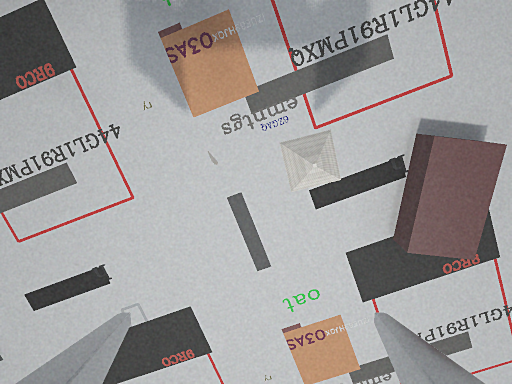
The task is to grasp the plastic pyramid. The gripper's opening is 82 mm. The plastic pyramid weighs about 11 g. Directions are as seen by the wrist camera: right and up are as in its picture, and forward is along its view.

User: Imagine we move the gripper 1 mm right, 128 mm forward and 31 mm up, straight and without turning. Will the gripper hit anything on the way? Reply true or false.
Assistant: false

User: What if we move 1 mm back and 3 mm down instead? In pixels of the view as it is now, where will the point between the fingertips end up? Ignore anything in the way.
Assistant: (252, 328)

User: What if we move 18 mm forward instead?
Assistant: (252, 300)

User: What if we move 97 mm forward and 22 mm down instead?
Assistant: (253, 294)
